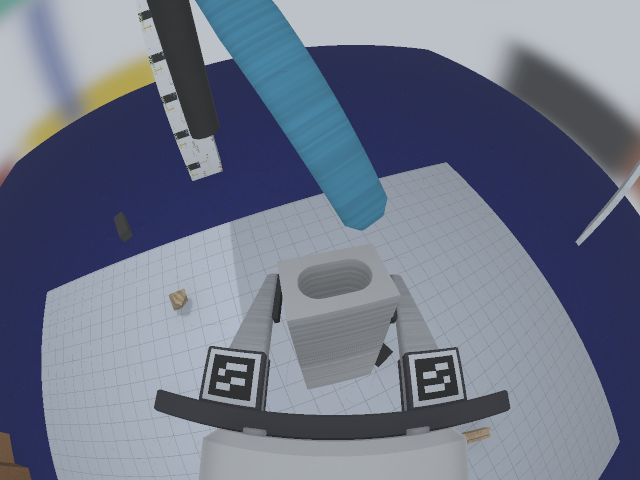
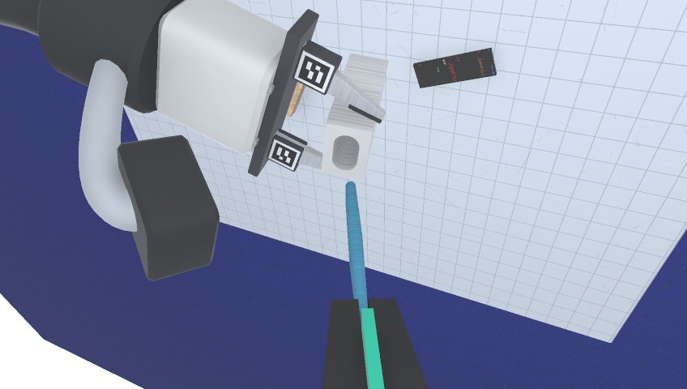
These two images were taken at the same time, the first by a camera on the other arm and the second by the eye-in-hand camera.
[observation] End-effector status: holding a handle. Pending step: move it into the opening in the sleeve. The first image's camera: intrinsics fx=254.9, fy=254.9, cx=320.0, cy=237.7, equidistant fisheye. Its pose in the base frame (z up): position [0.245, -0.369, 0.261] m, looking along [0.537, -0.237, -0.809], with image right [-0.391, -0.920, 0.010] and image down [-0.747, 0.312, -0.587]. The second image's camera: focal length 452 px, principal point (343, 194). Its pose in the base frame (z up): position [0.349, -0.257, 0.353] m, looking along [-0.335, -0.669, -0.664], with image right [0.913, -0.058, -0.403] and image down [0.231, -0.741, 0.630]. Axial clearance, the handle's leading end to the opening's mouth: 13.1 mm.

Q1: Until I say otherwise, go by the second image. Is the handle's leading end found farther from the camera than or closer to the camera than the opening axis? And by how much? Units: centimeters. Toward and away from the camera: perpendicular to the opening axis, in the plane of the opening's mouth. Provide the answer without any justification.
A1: farther, 1.1 cm
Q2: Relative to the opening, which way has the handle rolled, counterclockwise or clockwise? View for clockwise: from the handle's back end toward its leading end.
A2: counterclockwise
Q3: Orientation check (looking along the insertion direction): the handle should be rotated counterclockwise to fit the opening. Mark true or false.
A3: False
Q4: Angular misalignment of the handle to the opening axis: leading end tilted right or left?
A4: left
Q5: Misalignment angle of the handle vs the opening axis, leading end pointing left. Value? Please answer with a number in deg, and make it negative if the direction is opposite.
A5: 5.9
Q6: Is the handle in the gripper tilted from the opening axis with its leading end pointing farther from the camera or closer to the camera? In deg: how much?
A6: farther, 27.1°
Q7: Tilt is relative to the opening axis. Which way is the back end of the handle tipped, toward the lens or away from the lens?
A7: Toward the lens
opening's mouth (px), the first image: (335, 277)
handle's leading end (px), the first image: (371, 221)
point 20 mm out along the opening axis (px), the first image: (335, 220)
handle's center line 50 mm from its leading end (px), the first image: (267, 49)
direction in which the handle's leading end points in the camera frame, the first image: [0.49, 0.68, 0.54]
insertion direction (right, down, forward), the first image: [0.04, 0.76, 0.65]
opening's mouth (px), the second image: (345, 153)
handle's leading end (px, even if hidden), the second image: (350, 192)
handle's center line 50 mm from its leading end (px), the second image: (354, 238)
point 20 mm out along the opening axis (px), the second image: (337, 182)
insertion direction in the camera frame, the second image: [0.18, -0.70, 0.69]
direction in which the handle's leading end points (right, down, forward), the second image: [-0.02, -0.34, 0.94]
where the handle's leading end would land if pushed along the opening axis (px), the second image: (354, 173)
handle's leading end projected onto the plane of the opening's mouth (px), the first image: (367, 255)
